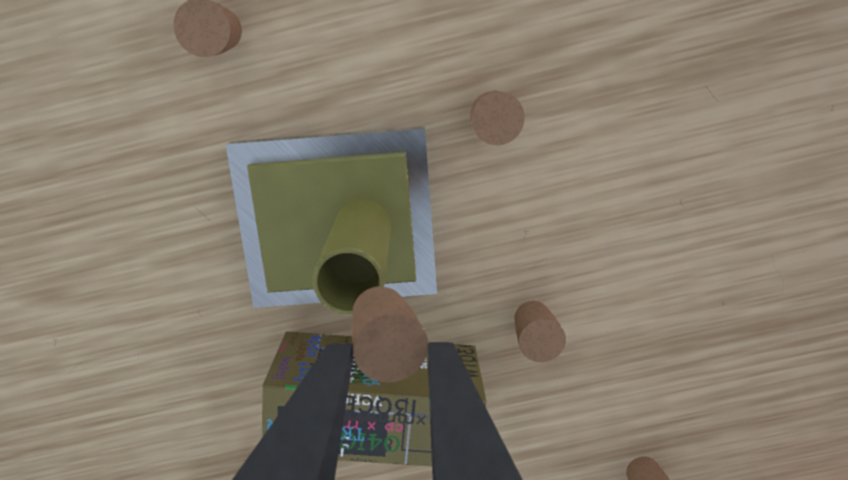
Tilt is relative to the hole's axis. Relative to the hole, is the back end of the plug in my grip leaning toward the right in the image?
Yes
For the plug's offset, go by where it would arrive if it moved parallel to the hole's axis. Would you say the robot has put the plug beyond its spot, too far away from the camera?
Yes
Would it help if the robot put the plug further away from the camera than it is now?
No
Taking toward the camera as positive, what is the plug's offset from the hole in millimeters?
-2.3 mm
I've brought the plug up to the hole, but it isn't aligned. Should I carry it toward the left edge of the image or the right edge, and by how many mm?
The left edge, 10.8 mm
